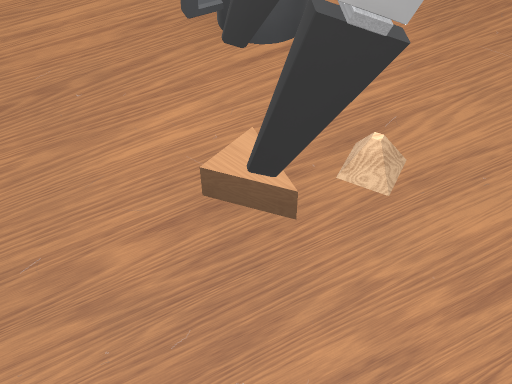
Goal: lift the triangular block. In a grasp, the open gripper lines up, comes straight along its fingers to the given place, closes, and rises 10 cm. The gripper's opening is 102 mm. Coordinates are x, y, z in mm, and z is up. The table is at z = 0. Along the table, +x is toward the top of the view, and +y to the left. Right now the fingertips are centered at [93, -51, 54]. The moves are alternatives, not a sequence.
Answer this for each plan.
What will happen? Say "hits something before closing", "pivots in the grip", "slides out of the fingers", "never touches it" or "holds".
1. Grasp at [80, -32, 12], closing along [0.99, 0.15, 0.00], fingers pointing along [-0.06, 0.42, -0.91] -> slides out of the fingers
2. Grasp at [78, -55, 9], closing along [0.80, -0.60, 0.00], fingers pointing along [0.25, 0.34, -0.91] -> holds
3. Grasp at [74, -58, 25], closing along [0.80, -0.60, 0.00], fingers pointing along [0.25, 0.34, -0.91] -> slides out of the fingers
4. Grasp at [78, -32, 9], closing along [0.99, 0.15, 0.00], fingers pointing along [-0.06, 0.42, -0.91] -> slides out of the fingers
